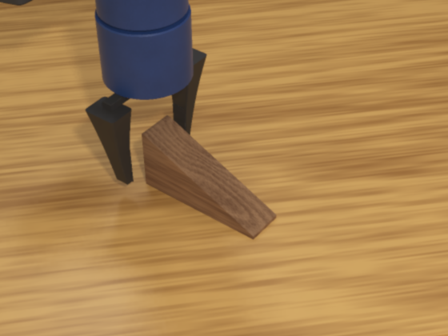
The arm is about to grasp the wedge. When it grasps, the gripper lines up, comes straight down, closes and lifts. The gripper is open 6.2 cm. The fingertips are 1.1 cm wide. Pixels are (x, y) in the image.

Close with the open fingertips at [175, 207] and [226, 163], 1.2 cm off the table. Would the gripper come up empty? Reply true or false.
false
